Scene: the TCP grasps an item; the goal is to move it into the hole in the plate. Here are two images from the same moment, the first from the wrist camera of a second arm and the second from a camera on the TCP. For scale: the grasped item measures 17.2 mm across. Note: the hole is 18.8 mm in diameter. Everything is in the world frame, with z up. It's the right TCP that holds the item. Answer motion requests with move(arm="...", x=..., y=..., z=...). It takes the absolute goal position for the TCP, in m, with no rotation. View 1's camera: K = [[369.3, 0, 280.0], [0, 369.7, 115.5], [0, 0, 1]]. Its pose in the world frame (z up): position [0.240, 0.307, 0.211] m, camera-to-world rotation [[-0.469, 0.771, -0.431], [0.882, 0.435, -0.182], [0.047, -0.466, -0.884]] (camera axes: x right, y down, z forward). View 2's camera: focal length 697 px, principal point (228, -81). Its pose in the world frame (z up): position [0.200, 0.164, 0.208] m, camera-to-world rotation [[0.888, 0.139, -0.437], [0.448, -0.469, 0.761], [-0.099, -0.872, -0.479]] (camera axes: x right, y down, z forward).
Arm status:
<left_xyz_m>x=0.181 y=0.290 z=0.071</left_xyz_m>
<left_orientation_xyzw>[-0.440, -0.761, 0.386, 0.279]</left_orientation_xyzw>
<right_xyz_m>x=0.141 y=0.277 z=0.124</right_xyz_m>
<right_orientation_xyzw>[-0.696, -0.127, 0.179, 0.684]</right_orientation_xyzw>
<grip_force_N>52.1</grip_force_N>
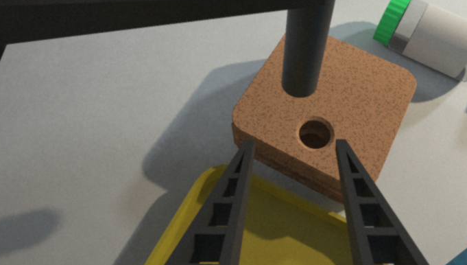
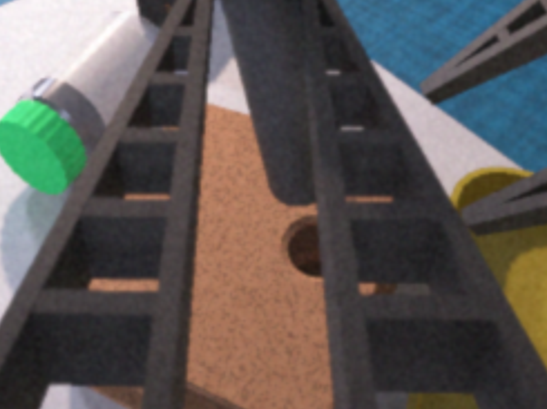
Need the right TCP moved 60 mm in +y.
move(arm="right", x=0.141, y=0.337, z=0.124)
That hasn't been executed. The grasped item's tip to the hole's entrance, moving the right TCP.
move(arm="right", x=0.138, y=0.291, z=0.080)
